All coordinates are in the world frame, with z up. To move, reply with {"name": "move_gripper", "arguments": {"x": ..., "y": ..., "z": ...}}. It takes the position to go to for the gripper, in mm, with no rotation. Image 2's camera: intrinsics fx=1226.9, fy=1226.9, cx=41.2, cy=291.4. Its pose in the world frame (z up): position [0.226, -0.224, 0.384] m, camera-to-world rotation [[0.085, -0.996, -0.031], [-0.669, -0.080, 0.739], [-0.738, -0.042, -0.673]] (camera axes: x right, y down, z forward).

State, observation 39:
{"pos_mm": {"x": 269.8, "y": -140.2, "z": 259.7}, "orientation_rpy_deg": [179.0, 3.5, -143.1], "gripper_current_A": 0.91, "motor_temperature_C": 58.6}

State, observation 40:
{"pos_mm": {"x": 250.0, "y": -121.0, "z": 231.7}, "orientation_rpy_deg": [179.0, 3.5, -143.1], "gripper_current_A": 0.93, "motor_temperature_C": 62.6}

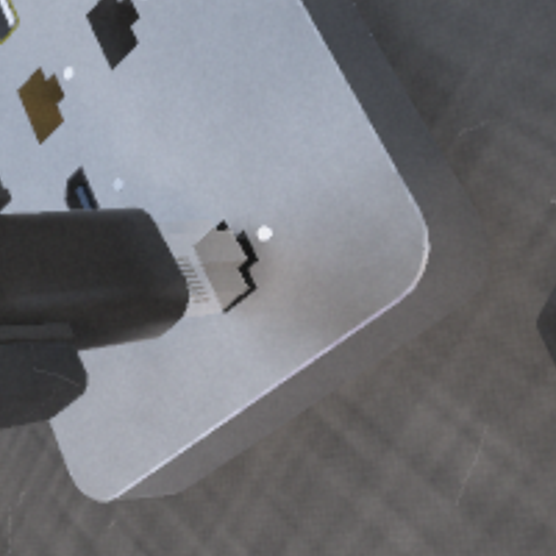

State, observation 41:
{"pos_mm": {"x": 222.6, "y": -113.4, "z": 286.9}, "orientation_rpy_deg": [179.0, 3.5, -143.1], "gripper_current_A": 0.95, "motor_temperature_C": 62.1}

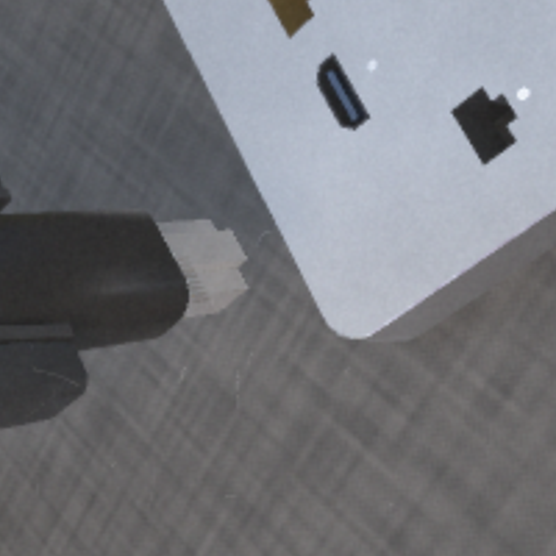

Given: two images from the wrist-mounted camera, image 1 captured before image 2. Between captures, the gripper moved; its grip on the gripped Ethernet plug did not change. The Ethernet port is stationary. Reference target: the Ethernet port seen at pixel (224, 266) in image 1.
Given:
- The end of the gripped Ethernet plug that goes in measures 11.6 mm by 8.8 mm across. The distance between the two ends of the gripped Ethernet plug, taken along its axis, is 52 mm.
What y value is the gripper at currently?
-113.4
